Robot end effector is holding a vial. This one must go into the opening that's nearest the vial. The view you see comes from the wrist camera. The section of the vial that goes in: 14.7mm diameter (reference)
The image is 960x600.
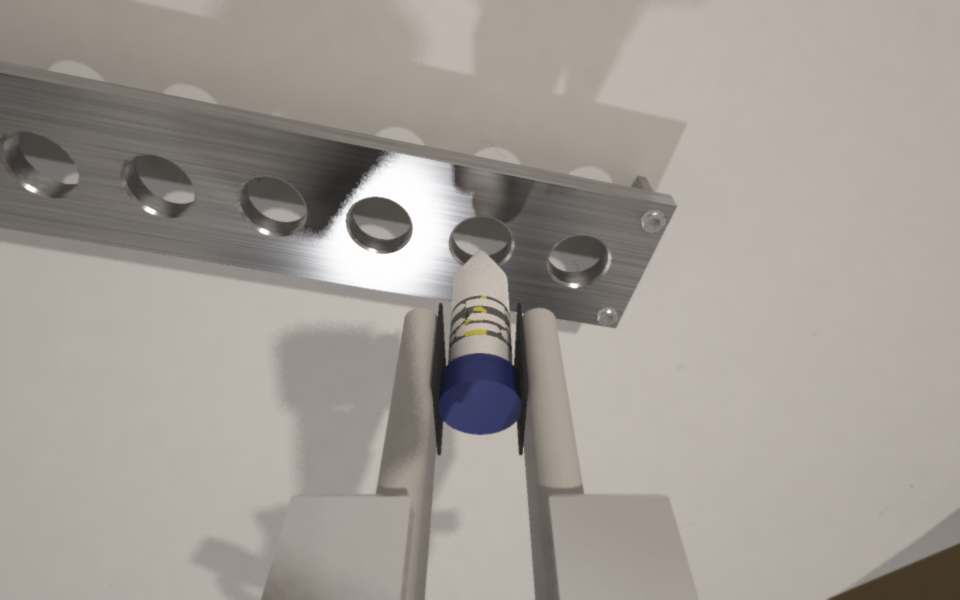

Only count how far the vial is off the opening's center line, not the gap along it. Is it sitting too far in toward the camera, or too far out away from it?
Too far in toward the camera
